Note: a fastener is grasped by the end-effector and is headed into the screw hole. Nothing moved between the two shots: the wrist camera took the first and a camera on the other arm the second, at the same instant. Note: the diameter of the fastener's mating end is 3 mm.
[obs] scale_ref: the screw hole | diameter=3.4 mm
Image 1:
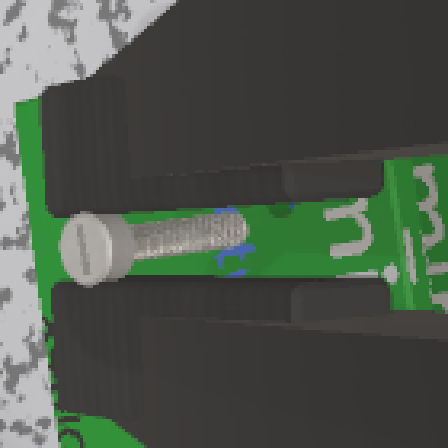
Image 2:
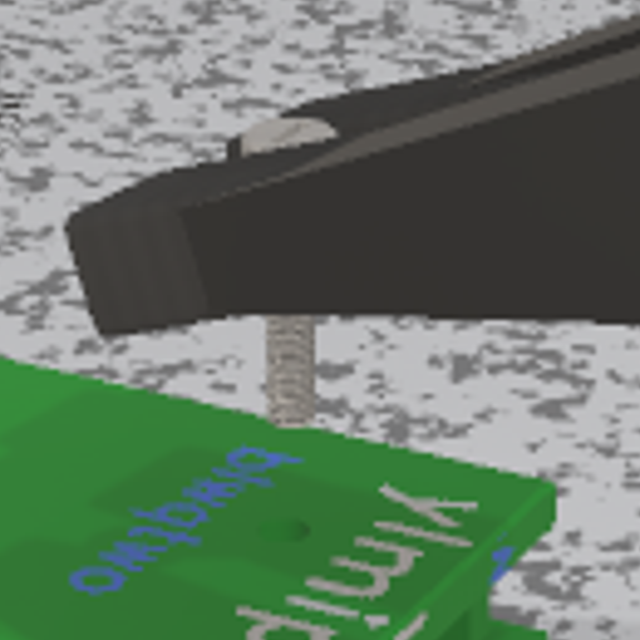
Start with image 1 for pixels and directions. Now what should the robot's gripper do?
Tilt the fastener's tail end 2 deg up in the image, pivoting on its tip. Move the fastener 2.3 mm up in the image and 1.9 mm farther from the camera. Then guide it straight in.
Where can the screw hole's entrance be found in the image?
(280, 199)
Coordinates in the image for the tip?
(235, 229)
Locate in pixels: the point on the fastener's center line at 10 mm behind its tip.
(157, 239)
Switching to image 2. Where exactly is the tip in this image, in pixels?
(291, 418)
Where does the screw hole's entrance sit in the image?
(283, 530)
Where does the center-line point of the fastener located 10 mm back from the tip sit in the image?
(290, 268)
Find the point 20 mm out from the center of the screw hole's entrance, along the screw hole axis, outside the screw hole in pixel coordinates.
(290, 232)
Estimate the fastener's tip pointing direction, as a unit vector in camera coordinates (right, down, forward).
[-0.05, 0.93, 0.35]
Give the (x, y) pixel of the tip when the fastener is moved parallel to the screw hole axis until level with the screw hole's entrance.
(287, 552)
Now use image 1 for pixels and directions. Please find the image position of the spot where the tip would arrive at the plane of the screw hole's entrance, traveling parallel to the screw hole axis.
(299, 224)
